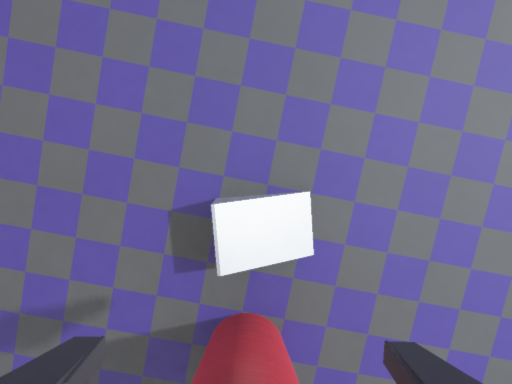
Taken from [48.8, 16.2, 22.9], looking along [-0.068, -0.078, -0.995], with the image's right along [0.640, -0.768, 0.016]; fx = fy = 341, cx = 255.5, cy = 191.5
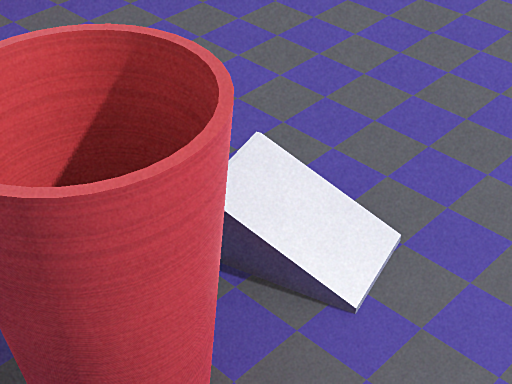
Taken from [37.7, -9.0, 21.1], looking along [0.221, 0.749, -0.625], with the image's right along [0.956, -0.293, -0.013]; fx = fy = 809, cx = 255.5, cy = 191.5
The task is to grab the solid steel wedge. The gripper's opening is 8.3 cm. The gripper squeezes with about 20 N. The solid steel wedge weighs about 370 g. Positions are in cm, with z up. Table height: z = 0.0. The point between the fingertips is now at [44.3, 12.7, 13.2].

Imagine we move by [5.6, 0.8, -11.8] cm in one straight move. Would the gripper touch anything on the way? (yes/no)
no
